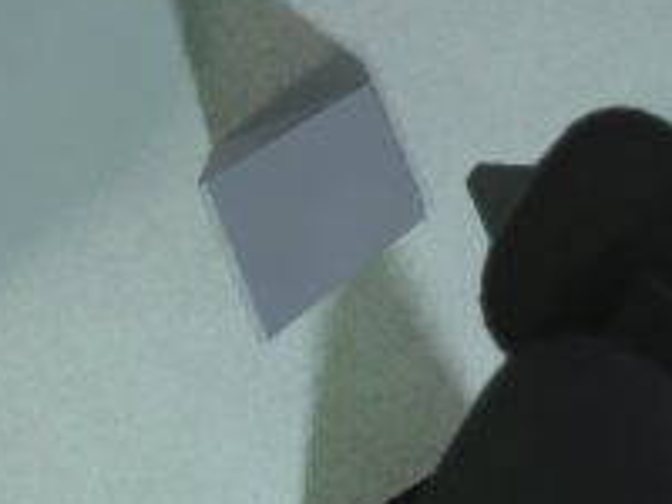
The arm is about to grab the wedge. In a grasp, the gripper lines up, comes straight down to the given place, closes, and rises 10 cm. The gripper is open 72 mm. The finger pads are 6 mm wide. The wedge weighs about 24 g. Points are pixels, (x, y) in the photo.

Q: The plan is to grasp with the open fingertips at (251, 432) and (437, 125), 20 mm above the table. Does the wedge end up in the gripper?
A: No.
